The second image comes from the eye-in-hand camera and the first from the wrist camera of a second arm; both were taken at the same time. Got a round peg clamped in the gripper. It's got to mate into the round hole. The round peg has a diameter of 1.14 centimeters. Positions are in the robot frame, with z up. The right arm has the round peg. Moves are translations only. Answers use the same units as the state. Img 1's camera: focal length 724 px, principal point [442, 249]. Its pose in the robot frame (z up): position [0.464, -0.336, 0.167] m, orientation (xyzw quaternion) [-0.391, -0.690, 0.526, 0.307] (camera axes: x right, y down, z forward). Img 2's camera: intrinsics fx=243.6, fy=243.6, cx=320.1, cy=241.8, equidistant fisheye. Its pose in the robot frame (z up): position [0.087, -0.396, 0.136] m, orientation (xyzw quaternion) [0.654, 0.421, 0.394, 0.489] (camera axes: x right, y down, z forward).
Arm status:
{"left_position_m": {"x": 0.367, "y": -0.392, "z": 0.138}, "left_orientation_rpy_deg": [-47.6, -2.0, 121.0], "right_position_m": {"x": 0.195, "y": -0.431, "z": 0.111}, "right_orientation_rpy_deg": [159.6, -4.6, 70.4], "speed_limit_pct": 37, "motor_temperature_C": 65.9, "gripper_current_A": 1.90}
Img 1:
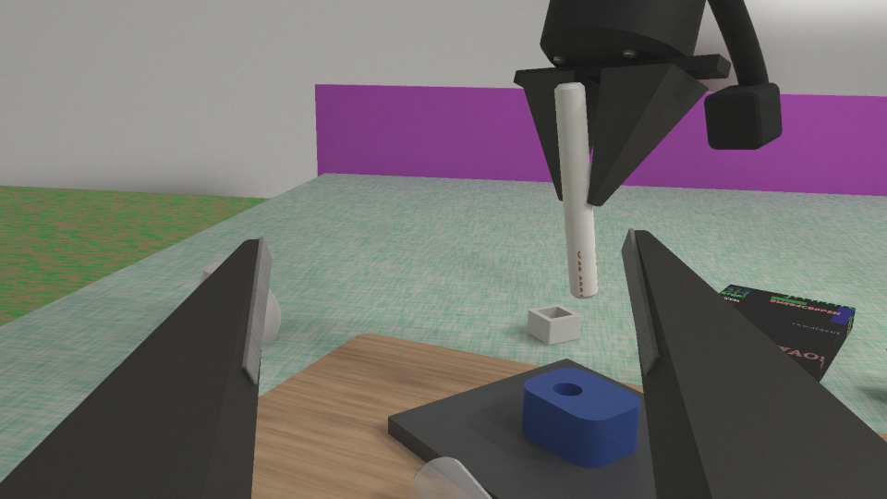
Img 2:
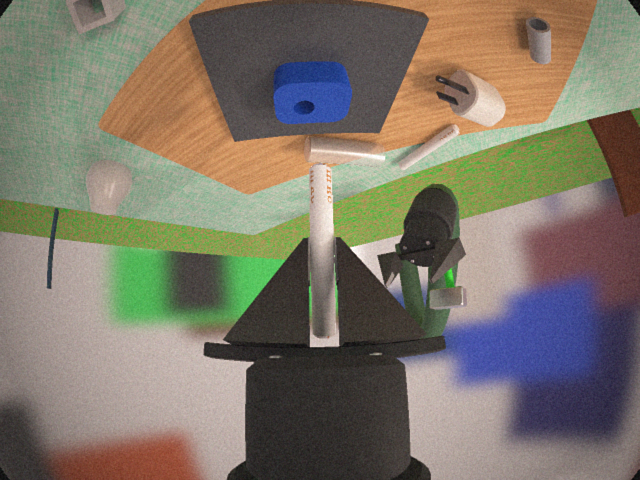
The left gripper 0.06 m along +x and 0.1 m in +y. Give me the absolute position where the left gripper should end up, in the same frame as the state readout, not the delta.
{"x": 0.427, "y": -0.292, "z": 0.138}
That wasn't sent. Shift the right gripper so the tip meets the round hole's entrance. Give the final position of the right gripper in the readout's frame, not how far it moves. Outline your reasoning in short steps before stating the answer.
Now at {"x": 0.195, "y": -0.431, "z": 0.111}
Move by {"x": -0.001, "y": -0.005, "z": -0.043}
x: 0.195 - 0.001 = 0.194
y: -0.431 - 0.005 = -0.436
z: 0.111 - 0.043 = 0.068
Final answer: {"x": 0.194, "y": -0.436, "z": 0.068}
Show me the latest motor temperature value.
65.9 C
